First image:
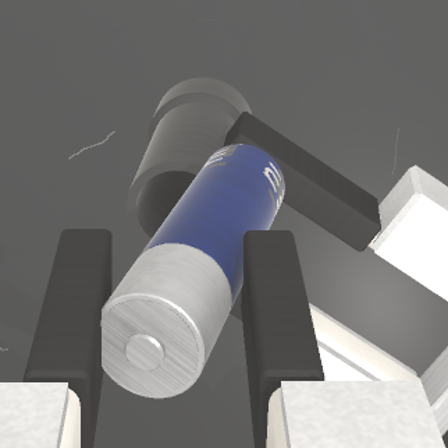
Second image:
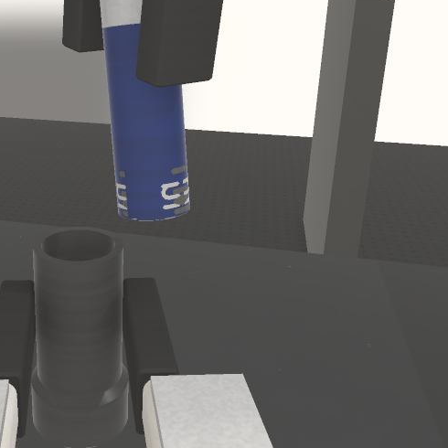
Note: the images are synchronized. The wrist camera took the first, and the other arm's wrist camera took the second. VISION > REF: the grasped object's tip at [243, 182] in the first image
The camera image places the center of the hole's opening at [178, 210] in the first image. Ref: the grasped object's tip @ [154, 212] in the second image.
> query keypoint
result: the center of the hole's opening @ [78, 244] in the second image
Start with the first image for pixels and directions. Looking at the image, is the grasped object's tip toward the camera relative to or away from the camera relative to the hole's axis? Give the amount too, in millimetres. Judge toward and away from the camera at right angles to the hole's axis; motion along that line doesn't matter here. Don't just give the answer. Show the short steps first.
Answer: The first image: tip at [243, 182], hole at [178, 210]
The second image: tip at [154, 212], hole at [78, 244]
Let g be the gap along the axis, d the offset away from the first image's camera, and s the offset to the right in the first image
s ≈ 10.0 mm
In the first image it looks -7.4 mm out along the axis: 0.46 g + 0.89 d - 0.05 s = -7.4
In the second image it looks 6.2 mm out along the axis: 0.91 g - 0.15 d - 0.39 s = 6.2
Solving: g = 9.0 mm, d = -12.4 mm
Answer: toward, 12.4 mm
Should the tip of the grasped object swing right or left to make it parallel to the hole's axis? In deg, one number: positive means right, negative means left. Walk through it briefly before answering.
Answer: Tip at [243, 182]
50 mm back along its center line: [146, 348]
If it were straight, that would be at [214, 358]
The difference has a component of 68.5 px left
At about 8.36 px/mm, that's 68.5 / 8.36 = 8.2 mm
Its back end leans asin(8.2 / 50) = 9° that way, so its tip points right
Answer: -9
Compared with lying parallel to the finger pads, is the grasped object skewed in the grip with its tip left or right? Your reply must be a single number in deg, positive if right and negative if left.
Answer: 17
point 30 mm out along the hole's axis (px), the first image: [151, 298]
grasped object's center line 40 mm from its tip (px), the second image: [138, 6]
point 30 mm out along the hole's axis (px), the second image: [76, 104]
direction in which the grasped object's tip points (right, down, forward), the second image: [0.09, 0.98, 0.18]
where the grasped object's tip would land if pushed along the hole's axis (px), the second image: [152, 253]
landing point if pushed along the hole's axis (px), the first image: [247, 161]
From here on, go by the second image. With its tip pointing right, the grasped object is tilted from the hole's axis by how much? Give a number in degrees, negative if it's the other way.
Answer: 5
